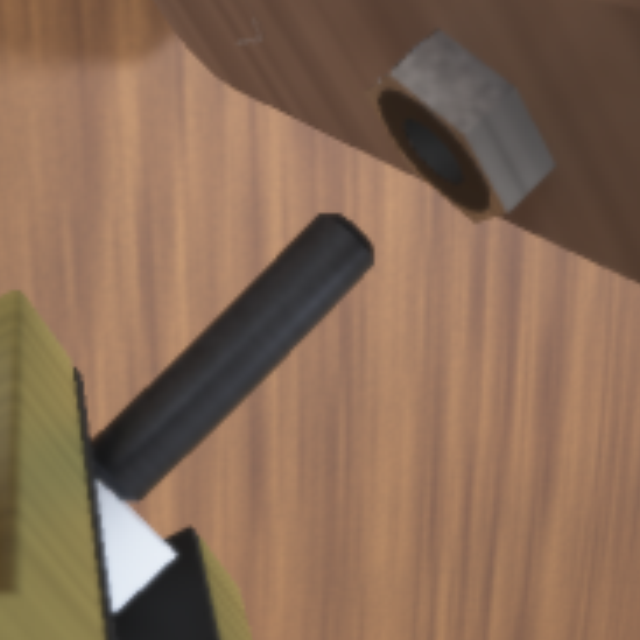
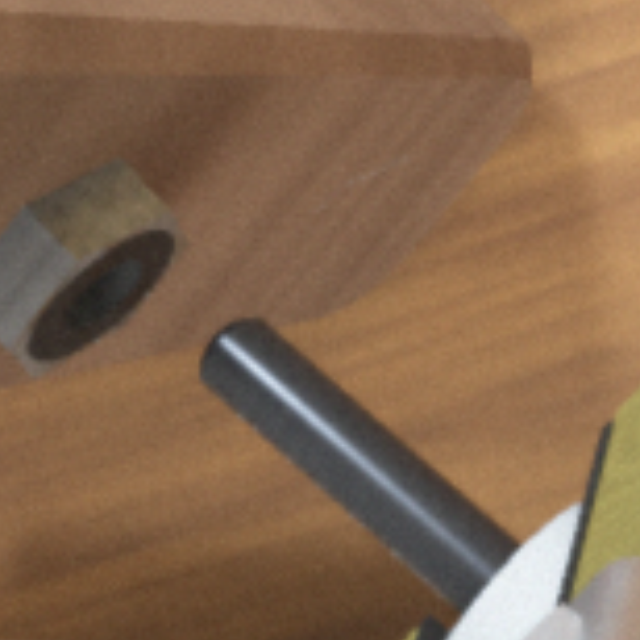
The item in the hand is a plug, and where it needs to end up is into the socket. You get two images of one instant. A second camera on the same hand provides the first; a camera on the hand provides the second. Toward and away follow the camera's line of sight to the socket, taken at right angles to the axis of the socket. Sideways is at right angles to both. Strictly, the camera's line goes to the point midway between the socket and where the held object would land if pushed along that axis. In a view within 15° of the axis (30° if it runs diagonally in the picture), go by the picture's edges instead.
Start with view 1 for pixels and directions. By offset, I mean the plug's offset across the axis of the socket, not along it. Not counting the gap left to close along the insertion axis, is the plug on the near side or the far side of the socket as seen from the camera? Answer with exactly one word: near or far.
far

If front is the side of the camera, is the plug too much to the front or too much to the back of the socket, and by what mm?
Too much to the back, 2.5 mm.

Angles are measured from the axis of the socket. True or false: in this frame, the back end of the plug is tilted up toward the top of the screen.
False

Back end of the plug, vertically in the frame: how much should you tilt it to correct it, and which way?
6°, up
